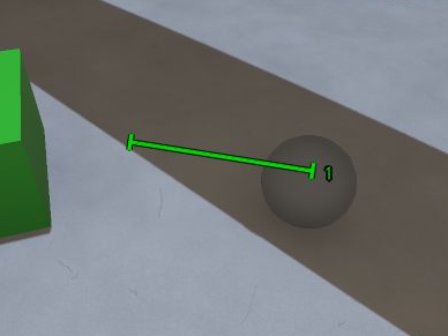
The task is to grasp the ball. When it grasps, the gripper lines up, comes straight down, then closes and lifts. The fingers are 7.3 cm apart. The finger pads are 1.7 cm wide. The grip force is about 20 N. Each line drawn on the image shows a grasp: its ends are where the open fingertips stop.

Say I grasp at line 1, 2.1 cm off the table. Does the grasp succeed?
No
